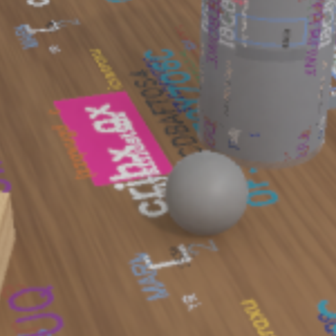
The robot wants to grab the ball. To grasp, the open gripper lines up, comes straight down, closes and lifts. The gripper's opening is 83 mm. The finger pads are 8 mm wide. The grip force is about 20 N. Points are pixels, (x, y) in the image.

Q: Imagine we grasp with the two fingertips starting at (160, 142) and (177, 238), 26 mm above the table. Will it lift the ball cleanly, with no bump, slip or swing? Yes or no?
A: No
